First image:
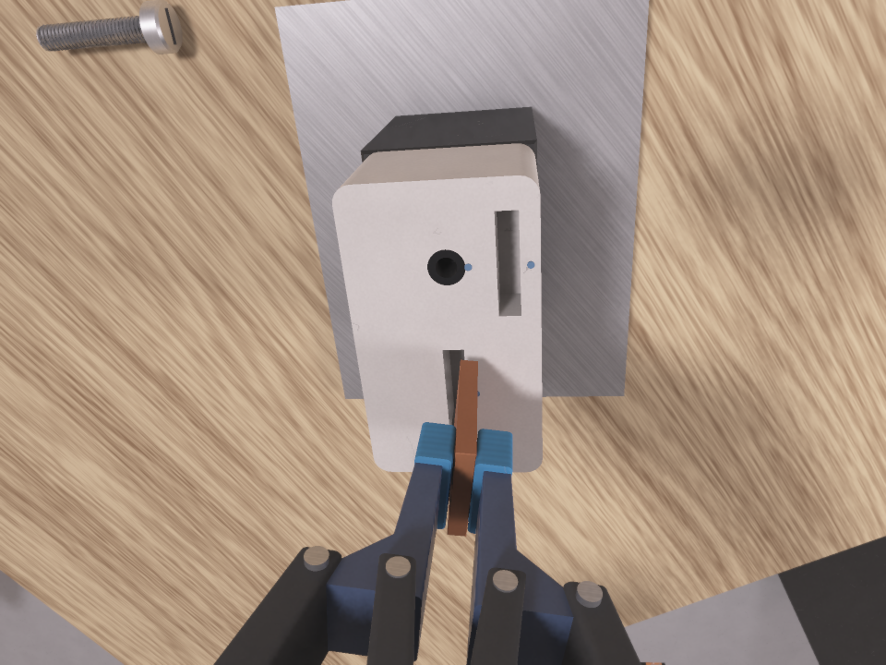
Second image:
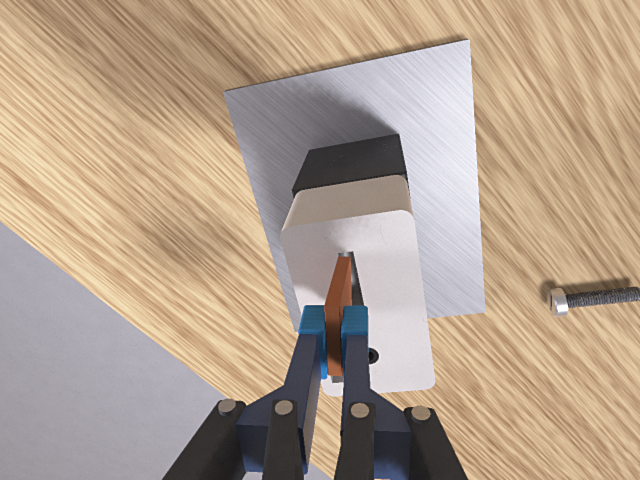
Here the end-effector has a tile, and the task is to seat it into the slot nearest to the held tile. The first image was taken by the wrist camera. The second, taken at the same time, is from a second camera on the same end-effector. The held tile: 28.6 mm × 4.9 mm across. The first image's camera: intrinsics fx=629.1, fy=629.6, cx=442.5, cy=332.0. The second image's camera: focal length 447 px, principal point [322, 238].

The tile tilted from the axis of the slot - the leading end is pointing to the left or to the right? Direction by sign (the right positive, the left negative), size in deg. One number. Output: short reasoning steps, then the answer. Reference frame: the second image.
Leading end at [345, 287]
30 mm back along its center line: [336, 329]
If it were straight, that would be at [340, 335]
The difference has a component of 5.0 px to the left
At about 2.85 px/mm, that's 5.0 / 2.85 = 1.8 mm
Its back end leans asin(1.8 / 30) = 3° that way, so its leading end points to the right
Final answer: 3
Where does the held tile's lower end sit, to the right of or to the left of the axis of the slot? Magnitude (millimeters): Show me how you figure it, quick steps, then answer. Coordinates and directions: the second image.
Leading end at [345, 287], slot at [352, 282]
Gap along the axis ≈ 3.1 mm
Pushed straight in, it lands at [345, 283]
Its miss has a component of 6.3 px to the left
Scale that way ≈ 2.4 px/mm
Offset = 6.3 / 2.4 = 2.6 mm
Final answer: left, 2.6 mm
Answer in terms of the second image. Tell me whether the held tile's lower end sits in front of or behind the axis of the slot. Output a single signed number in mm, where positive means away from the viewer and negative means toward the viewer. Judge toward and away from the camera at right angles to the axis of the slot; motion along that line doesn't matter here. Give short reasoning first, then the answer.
The second image: leading end at [345, 287], slot at [352, 282]
The first image: leading end at [465, 399], slot at [456, 393]
Let g be the gap along the axis, d the offset away from the second image's camera, and s the offset to the right in the second image
s ≈ -2.6 mm
In the second image it looks 2.1 mm out along the axis: 0.55 g + 0.83 d + 0.01 s = 2.1
In the first image it looks 1.4 mm out along the axis: 0.55 g - 0.83 d - 0.05 s = 1.4
Solving: g = 3.1 mm, d = 0.5 mm
Final answer: 0.5
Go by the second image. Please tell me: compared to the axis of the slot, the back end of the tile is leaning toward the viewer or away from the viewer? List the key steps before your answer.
If it were straight, the tile would be seen about 34° from end-on
It's seen about 30° from end-on
Its back end leans 34 - 30 = 4° toward the viewer, so its leading end points away from the viewer
Final answer: toward
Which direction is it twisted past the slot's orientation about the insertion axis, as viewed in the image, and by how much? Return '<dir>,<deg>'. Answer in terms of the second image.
clockwise,9
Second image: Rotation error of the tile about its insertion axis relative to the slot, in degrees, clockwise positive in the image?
+9
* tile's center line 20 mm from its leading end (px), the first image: [463, 447]
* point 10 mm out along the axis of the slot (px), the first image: [453, 413]
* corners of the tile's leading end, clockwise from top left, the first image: [460, 359], [478, 360], [469, 437], [453, 435]
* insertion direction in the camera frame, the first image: [0.10, -0.47, 0.88]
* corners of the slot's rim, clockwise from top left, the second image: [338, 253], [353, 251], [365, 310], [351, 312]
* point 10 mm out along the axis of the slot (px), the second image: [351, 296]
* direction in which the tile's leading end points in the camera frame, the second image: [0.15, -0.39, 0.91]
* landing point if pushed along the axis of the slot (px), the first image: [465, 394]
